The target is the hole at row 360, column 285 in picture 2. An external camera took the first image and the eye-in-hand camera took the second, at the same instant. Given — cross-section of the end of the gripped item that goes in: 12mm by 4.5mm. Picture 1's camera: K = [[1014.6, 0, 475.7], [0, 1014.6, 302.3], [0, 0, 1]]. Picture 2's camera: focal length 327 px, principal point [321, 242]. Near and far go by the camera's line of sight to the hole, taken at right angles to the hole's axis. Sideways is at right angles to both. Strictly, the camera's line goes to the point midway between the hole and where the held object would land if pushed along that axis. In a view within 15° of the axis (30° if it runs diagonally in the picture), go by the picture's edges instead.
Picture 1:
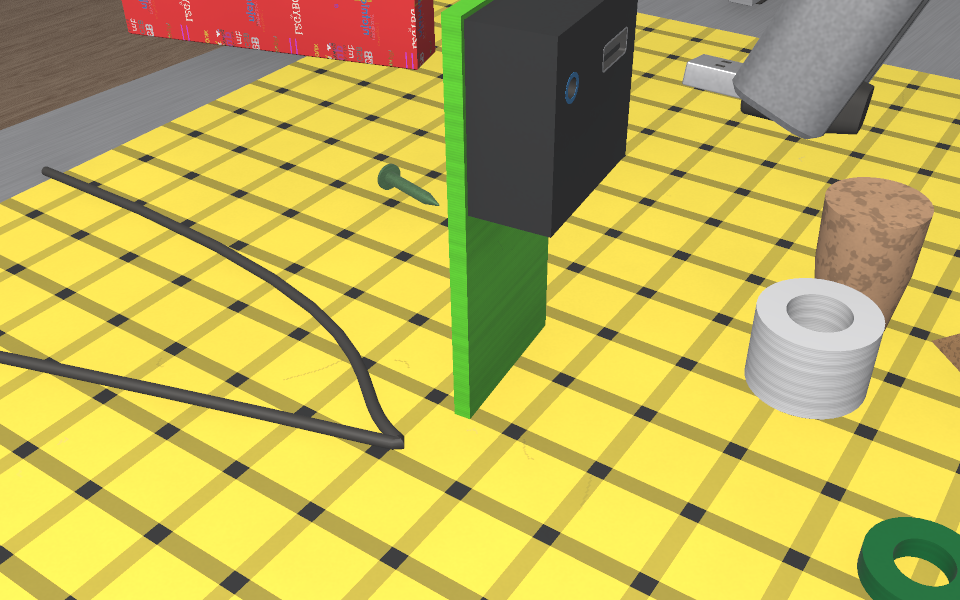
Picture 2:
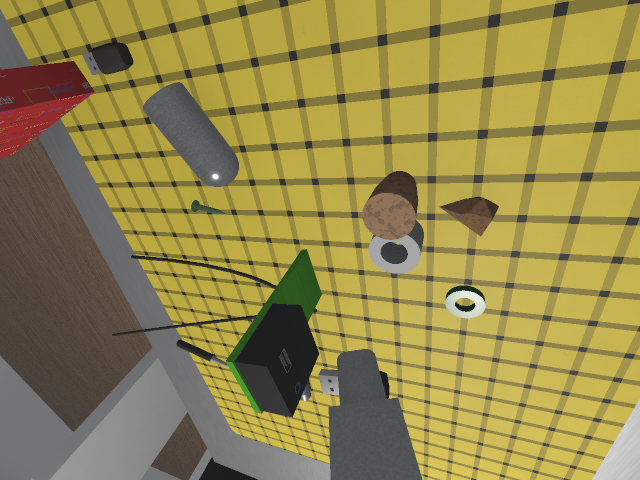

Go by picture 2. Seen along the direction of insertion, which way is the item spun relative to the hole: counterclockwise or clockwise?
It's spun clockwise.

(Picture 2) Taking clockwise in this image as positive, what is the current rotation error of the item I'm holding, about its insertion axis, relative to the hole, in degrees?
+13°

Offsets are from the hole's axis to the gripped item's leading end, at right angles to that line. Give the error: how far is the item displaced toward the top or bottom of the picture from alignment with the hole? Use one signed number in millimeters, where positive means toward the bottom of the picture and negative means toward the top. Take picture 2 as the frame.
+7.3 mm

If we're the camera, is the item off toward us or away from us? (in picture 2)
away from us

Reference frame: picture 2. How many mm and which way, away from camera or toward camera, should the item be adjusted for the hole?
5.9 mm toward the camera.

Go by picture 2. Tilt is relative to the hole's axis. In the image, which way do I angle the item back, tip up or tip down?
Tip up

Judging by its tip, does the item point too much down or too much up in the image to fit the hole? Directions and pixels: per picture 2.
down
